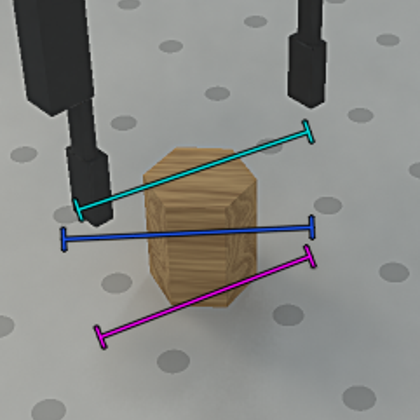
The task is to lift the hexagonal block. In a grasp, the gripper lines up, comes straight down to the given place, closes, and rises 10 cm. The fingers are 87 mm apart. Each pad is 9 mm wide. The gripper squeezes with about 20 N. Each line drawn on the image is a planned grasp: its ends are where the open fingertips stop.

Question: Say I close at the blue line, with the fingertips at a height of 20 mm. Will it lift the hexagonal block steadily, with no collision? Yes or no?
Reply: Yes
